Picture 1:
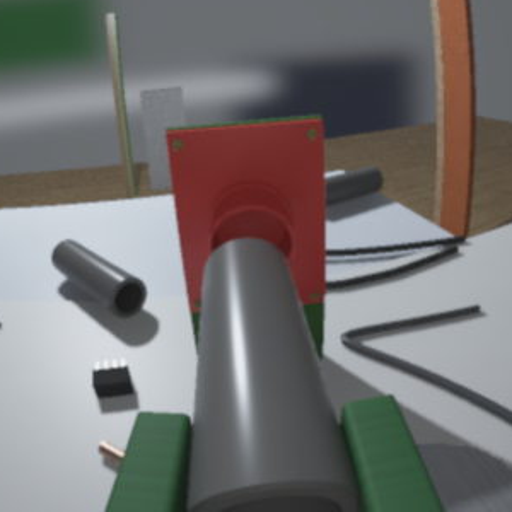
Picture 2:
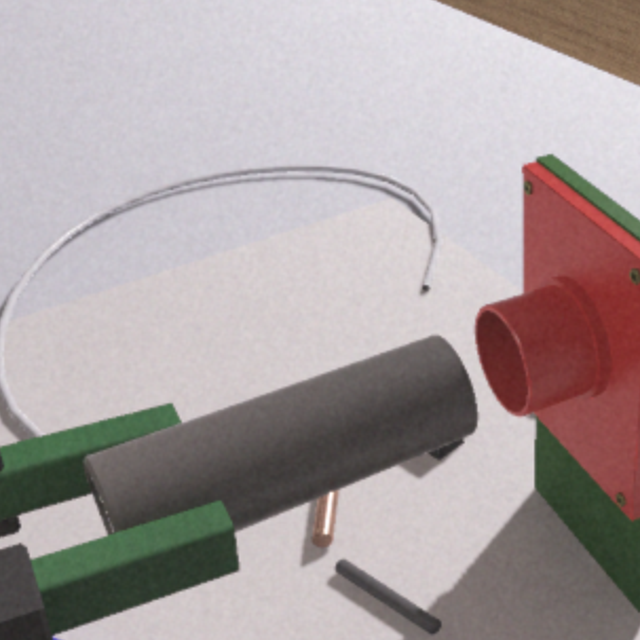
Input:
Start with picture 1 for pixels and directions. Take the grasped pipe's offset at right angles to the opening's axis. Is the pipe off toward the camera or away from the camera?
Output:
away from the camera
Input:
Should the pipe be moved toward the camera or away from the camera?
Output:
toward the camera
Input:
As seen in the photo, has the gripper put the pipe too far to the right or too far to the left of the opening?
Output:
It has put it too far to the left.
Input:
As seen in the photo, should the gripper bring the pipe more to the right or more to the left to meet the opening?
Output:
It should bring it more to the right.
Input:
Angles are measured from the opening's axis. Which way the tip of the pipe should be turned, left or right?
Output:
It should be turned to the right.
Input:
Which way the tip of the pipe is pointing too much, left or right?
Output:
It points too much to the left.
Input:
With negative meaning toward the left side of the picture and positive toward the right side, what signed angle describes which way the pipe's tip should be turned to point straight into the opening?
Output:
+3°
